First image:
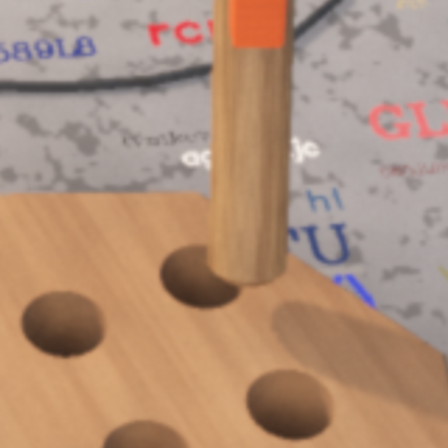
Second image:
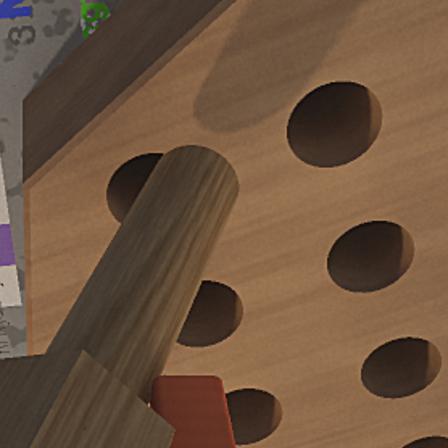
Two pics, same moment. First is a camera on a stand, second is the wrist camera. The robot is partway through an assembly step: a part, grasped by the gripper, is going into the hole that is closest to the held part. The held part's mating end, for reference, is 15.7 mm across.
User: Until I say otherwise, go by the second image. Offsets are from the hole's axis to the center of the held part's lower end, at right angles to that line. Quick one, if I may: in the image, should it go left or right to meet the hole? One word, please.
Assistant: left
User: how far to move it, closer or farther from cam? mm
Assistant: farther, 5.4 mm
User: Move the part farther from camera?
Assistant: Yes
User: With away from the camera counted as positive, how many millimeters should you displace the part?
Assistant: 5.4 mm
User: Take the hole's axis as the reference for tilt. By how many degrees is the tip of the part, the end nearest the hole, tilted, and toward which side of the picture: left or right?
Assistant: 21° to the right
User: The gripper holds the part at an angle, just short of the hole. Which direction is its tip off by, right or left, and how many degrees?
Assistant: Right, 21 degrees
